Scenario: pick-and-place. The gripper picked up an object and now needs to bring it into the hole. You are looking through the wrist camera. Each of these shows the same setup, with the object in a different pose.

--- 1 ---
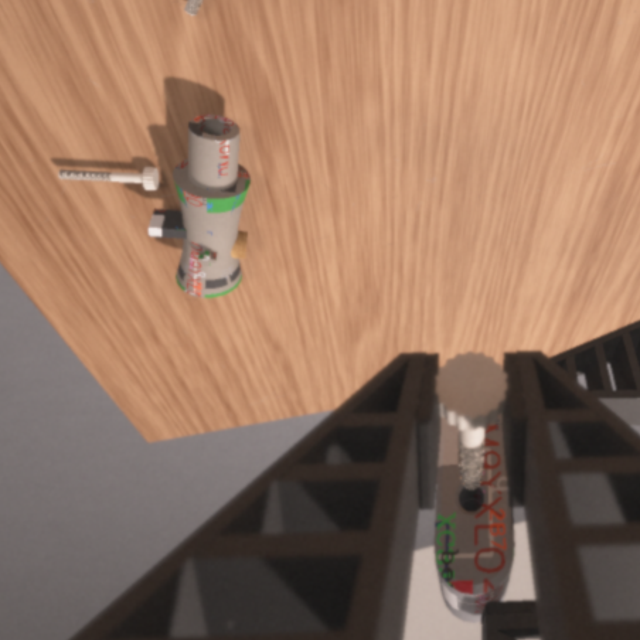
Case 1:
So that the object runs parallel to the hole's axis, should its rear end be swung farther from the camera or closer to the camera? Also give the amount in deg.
0 deg
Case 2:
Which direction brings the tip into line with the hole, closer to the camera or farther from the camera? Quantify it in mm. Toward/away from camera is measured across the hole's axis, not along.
0.0 mm
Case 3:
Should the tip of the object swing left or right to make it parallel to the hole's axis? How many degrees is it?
0 deg
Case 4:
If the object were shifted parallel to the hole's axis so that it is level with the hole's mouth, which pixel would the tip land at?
[471, 496]

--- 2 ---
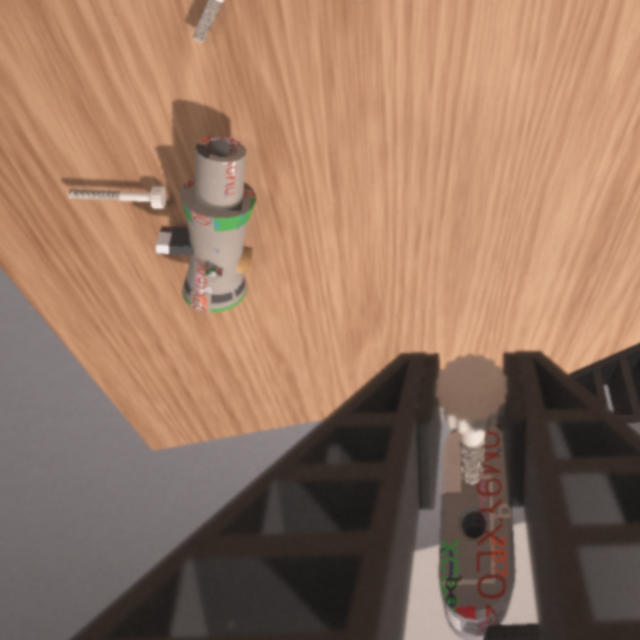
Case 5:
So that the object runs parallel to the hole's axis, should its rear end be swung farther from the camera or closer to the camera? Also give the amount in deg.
farther, 3 deg
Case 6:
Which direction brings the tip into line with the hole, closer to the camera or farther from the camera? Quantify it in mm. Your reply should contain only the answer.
closer, 3.2 mm
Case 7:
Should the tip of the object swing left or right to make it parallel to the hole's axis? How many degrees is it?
0 deg
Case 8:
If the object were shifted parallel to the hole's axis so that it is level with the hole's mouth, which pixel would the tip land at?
[472, 505]

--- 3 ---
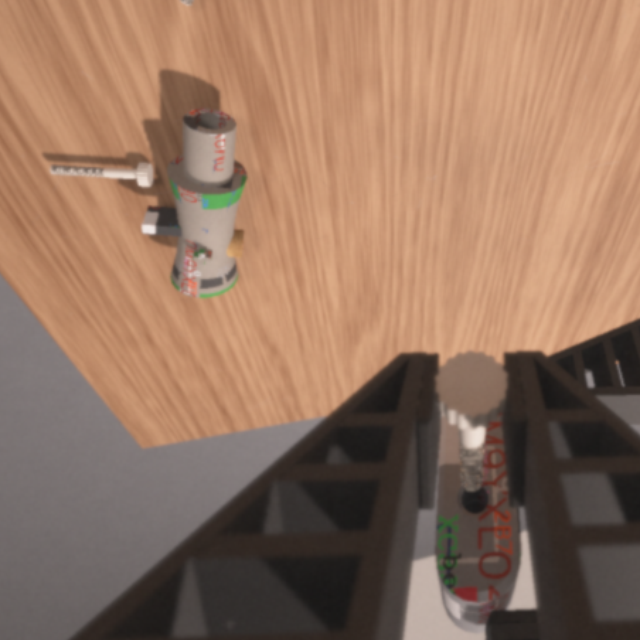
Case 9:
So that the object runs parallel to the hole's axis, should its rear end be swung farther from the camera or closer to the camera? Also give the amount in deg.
0 deg
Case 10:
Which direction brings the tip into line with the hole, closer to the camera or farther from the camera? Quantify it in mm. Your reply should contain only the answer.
closer, 1.8 mm
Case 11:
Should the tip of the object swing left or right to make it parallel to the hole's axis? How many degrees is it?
0 deg
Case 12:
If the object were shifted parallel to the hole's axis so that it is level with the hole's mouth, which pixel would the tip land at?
[471, 486]

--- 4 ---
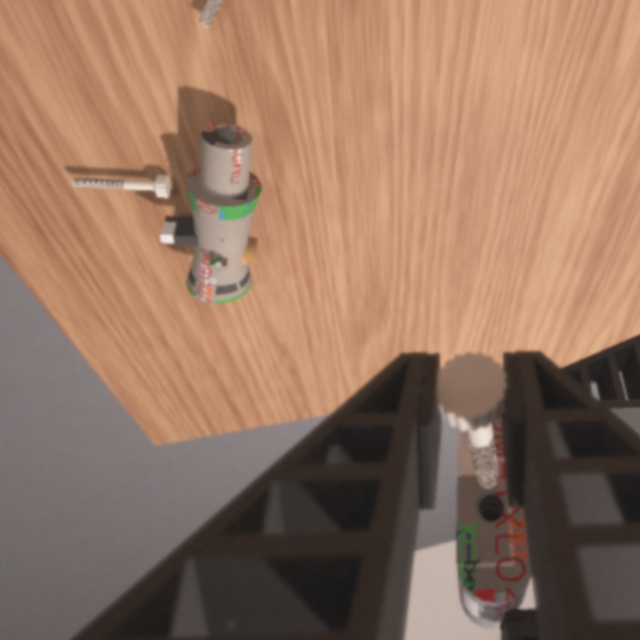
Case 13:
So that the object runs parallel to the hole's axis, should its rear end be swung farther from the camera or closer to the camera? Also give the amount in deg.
farther, 1 deg
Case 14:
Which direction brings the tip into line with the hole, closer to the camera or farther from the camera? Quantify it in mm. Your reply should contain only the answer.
closer, 0.7 mm
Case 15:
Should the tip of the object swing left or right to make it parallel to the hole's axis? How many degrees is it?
left, 5 deg
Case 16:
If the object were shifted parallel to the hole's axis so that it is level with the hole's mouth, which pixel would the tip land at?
[486, 502]

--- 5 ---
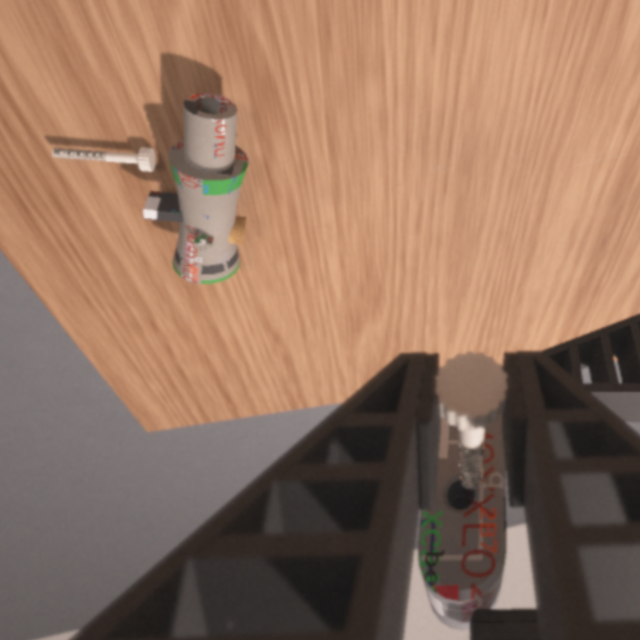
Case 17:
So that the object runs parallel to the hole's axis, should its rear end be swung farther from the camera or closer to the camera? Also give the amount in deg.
0 deg
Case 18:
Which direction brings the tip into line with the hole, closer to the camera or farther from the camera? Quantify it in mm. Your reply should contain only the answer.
closer, 2.3 mm
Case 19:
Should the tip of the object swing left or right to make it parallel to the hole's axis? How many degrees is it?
0 deg
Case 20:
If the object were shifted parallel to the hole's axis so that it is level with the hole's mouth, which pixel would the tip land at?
[471, 478]

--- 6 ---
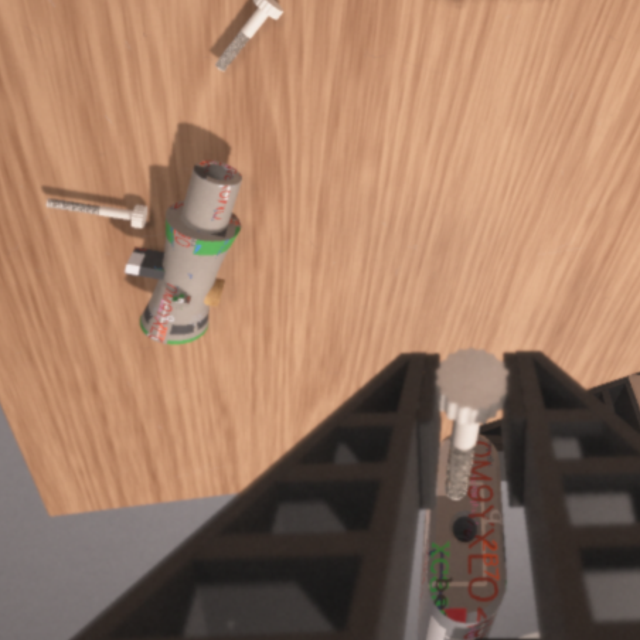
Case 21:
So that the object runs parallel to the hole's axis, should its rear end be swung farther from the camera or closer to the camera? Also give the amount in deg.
farther, 6 deg
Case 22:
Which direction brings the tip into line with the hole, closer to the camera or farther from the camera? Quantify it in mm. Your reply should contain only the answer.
farther, 2.1 mm
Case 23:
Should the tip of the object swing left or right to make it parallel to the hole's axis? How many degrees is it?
left, 1 deg
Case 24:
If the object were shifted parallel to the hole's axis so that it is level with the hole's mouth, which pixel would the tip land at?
[446, 534]

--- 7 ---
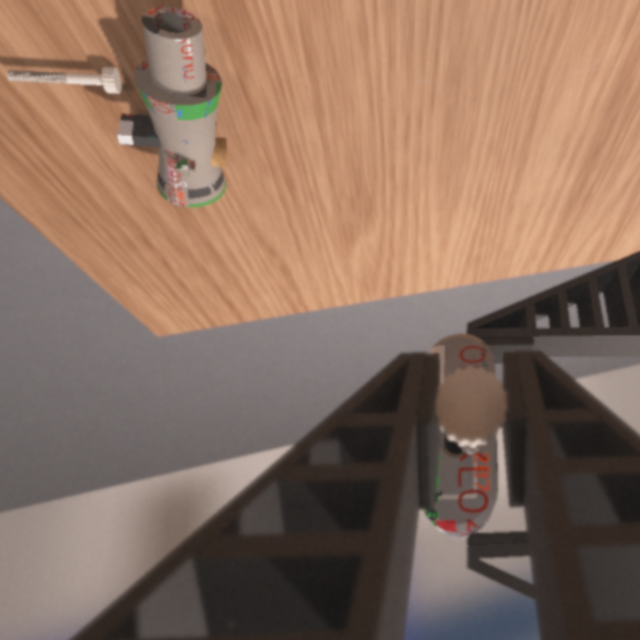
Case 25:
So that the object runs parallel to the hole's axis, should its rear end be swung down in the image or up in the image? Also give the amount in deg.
up, 2 deg
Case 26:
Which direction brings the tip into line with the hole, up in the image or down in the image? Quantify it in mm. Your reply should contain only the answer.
up, 1.0 mm
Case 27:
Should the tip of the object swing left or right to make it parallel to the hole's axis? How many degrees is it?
0 deg
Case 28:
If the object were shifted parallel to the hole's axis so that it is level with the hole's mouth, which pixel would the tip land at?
[471, 445]

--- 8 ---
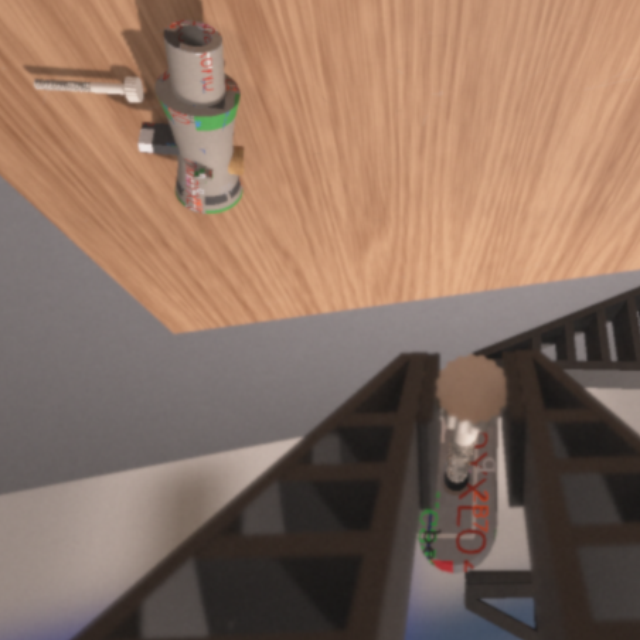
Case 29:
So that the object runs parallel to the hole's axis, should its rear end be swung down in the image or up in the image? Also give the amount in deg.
down, 10 deg
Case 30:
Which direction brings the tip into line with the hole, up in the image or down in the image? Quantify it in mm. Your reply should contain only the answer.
down, 0.2 mm
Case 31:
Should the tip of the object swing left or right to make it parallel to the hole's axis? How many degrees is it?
right, 5 deg
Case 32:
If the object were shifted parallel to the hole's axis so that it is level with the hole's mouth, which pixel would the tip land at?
[458, 475]
